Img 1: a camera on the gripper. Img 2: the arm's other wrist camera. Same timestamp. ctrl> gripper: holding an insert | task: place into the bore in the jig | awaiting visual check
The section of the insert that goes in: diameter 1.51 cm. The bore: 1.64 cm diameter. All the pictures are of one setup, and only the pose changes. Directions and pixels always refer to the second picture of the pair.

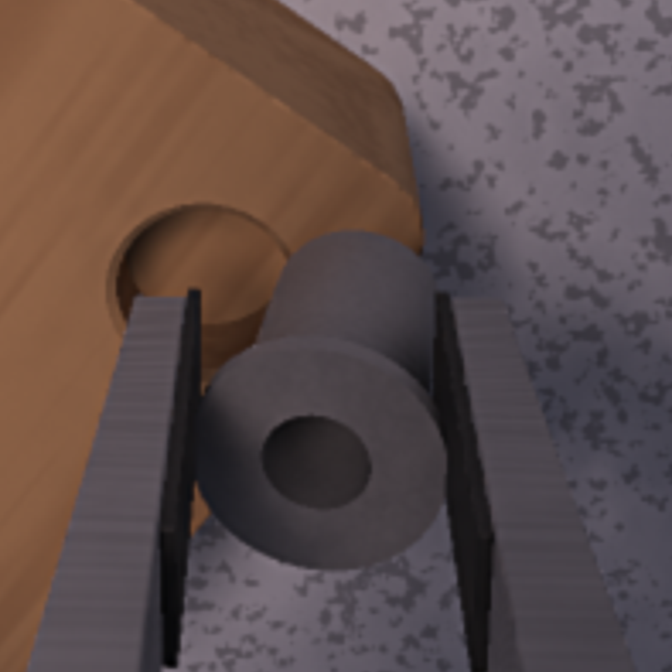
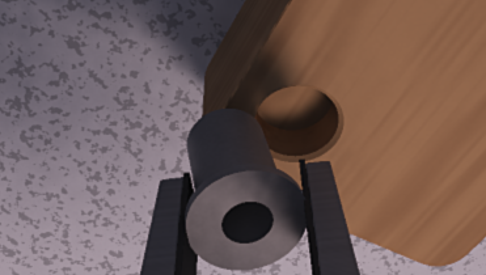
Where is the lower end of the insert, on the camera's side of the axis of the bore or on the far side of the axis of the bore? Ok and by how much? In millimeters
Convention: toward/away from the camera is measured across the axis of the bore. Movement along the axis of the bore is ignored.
Far side, 1.4 mm
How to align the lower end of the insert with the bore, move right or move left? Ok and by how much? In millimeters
Right, 14.0 mm
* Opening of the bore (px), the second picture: (296, 124)
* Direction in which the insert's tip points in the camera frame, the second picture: [-0.14, -0.54, 0.83]
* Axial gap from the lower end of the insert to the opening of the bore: 2.8 mm

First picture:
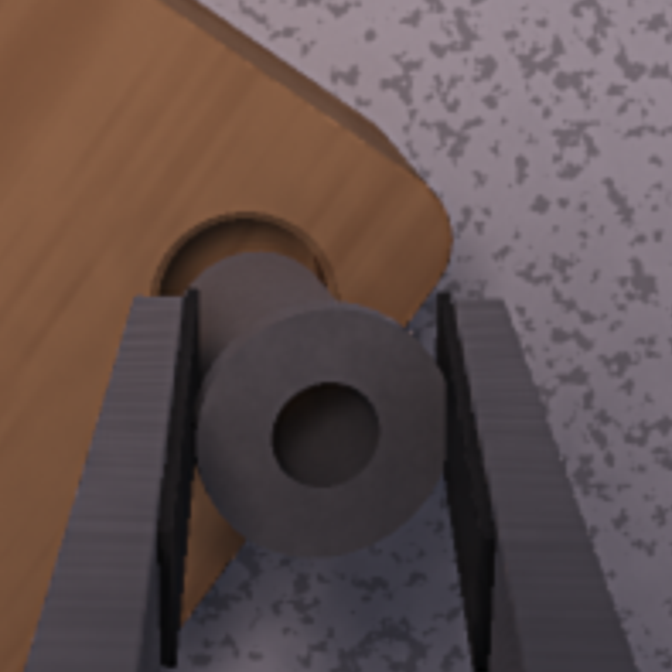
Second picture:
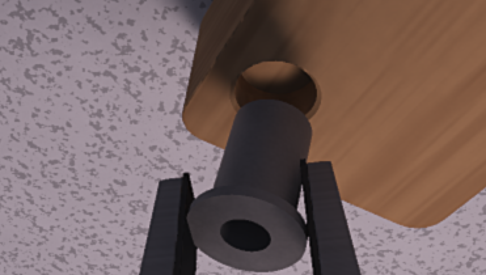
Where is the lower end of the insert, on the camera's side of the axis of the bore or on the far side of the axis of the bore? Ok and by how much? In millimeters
Far side, 0.1 mm
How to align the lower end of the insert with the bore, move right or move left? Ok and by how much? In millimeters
0.0 mm
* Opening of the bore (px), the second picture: (275, 96)
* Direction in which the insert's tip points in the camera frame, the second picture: [0.22, -0.72, 0.66]
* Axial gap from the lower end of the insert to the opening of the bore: 9.2 mm

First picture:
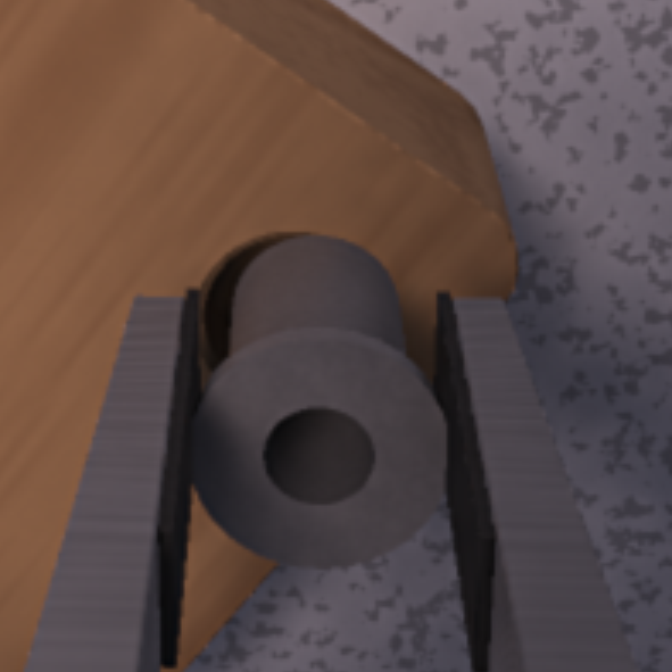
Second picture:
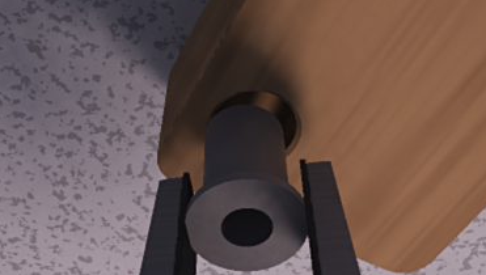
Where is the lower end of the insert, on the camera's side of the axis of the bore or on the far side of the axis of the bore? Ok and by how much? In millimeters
Far side, 1.5 mm
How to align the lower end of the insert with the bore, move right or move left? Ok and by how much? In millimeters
Right, 1.9 mm
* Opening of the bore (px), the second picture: (254, 130)
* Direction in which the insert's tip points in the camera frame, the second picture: [0.01, -0.61, 0.79]
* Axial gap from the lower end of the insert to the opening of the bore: 0.2 mm

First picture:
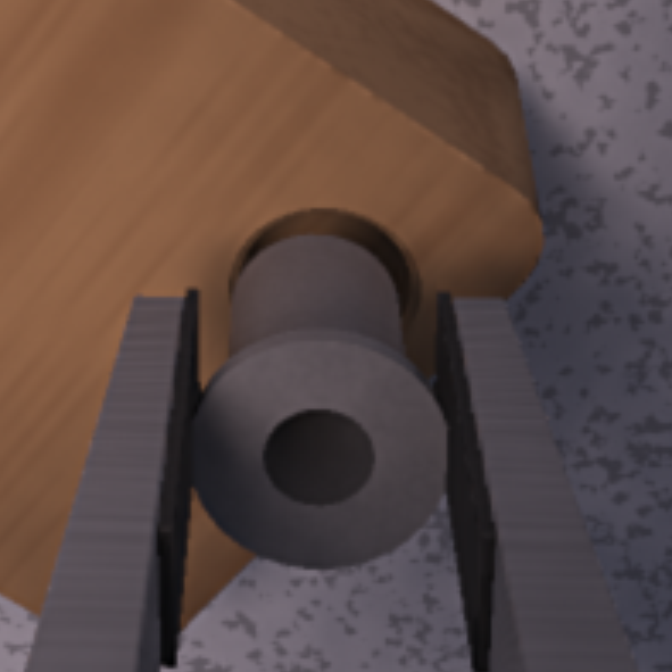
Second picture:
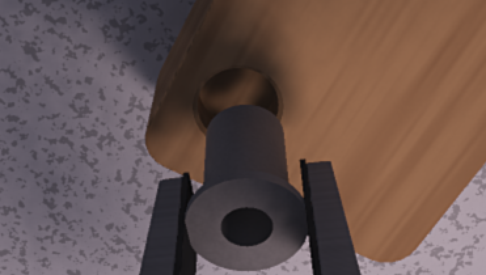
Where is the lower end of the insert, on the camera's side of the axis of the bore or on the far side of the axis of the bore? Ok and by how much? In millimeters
Far side, 2.8 mm
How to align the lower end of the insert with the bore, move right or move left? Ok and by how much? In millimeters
Left, 1.1 mm
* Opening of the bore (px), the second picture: (238, 108)
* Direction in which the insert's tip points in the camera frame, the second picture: [0.01, -0.61, 0.80]
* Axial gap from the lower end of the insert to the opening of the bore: 7.8 mm

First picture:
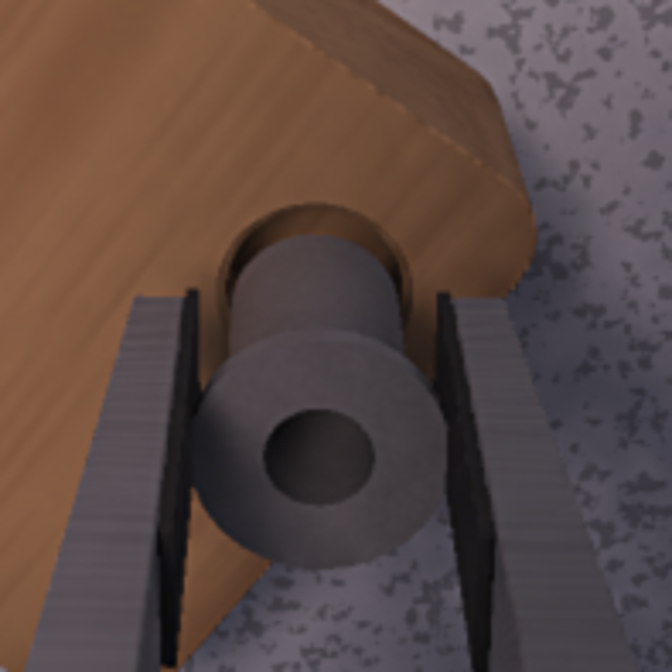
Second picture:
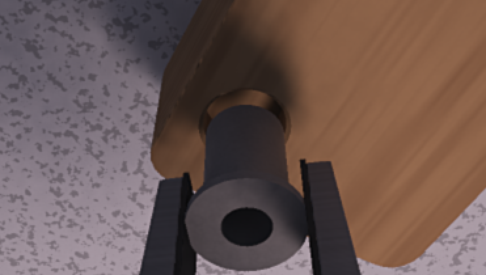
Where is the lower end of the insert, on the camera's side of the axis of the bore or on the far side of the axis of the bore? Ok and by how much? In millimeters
0.0 mm
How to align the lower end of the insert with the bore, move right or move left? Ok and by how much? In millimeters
0.0 mm
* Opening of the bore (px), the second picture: (244, 127)
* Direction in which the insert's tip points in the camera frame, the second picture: [0.01, -0.61, 0.80]
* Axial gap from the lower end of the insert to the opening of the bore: 3.5 mm
